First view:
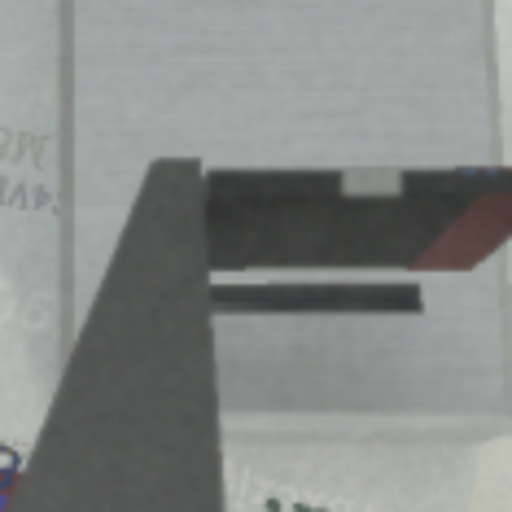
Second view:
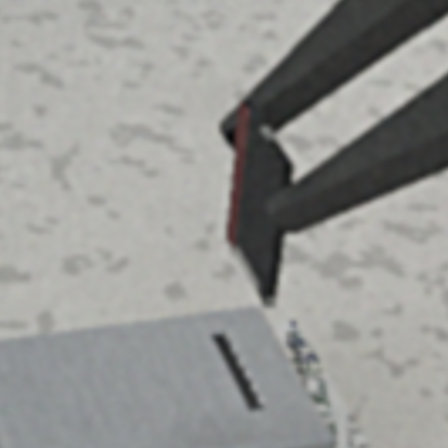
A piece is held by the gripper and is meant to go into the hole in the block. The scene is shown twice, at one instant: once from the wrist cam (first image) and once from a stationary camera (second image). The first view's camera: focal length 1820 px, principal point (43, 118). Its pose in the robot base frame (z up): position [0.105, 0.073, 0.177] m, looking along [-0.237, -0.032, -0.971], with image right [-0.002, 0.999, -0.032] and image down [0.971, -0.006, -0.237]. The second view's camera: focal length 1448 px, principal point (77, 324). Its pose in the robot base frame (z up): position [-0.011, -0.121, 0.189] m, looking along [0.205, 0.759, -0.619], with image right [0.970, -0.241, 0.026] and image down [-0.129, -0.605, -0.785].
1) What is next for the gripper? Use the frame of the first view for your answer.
It's lined up and straight, so guide it straight in.
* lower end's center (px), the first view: (328, 259)
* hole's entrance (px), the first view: (294, 298)
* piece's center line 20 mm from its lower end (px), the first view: (359, 215)
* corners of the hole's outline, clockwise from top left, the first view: (167, 283), (420, 282), (422, 313), (167, 313)
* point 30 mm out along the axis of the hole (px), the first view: (331, 246)
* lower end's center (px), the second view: (249, 272)
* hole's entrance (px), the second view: (237, 370)
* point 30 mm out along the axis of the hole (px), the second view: (251, 251)
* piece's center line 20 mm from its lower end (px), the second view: (259, 186)
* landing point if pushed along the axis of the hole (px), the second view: (237, 368)
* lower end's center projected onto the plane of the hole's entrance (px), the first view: (298, 300)
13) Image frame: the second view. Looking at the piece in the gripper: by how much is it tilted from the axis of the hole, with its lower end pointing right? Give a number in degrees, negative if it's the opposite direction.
0
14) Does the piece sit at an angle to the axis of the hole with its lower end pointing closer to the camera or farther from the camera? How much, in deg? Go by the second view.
0°
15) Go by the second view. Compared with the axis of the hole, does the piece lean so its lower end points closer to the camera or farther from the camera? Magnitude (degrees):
0°
